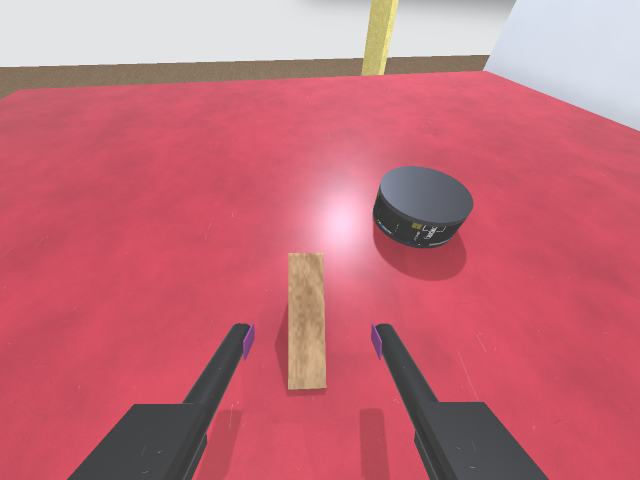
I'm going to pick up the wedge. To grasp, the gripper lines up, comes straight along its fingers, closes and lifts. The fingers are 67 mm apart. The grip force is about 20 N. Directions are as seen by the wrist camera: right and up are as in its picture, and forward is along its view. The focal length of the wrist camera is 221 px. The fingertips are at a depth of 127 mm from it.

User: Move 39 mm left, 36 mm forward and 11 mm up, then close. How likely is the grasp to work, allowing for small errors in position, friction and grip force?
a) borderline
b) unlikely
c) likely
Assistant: b
